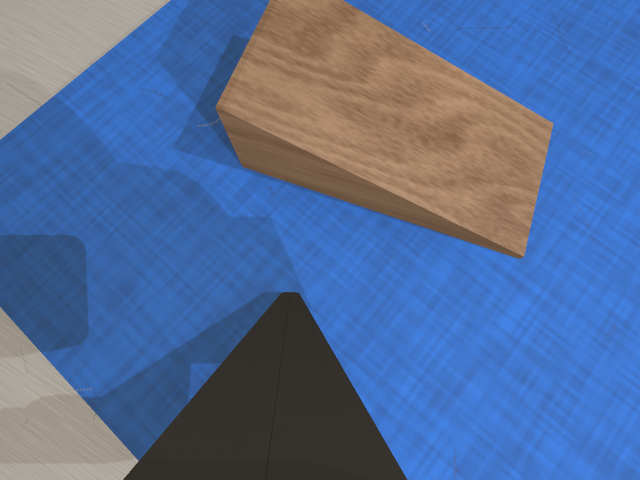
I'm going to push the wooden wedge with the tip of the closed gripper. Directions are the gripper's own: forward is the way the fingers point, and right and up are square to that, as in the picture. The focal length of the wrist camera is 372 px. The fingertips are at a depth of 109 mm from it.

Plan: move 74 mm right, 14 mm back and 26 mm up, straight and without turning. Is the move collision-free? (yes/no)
yes
